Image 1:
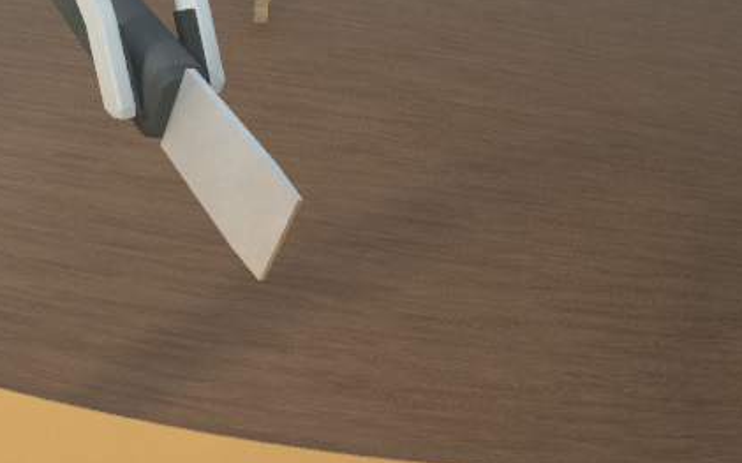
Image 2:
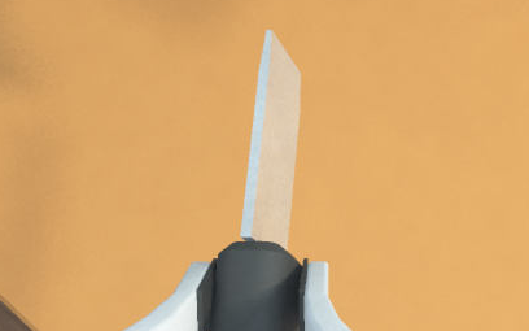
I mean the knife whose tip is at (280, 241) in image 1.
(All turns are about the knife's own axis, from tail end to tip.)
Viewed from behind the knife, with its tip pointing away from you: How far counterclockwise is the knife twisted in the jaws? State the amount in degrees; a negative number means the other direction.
+16
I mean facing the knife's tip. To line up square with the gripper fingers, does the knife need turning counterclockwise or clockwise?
counterclockwise
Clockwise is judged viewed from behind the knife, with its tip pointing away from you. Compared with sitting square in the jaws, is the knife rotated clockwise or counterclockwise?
counterclockwise
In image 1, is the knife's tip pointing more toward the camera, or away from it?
toward
